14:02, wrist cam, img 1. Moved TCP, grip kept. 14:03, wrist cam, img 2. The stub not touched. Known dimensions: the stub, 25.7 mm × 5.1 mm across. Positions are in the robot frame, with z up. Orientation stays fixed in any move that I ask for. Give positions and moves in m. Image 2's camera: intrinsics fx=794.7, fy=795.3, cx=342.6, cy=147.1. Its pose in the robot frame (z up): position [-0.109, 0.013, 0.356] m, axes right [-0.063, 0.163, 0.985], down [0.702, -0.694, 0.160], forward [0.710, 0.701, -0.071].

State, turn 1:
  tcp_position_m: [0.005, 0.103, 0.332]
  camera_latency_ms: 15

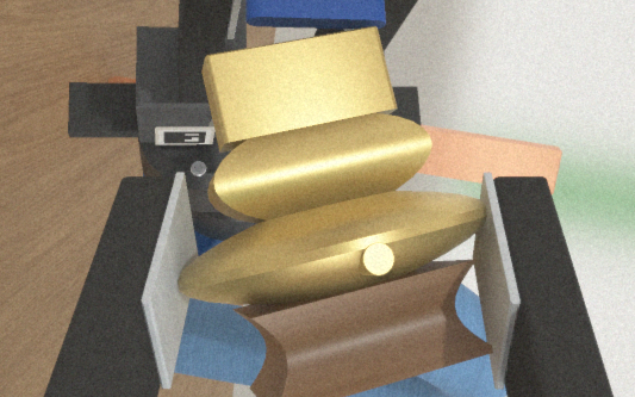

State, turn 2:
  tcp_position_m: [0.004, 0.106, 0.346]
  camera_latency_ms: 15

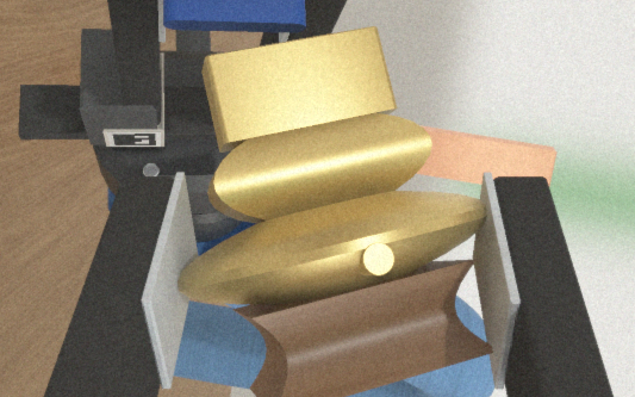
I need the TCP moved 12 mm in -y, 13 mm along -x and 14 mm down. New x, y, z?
[-0.009, 0.094, 0.332]
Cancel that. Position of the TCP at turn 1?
[0.005, 0.103, 0.332]
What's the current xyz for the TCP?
[0.004, 0.106, 0.346]
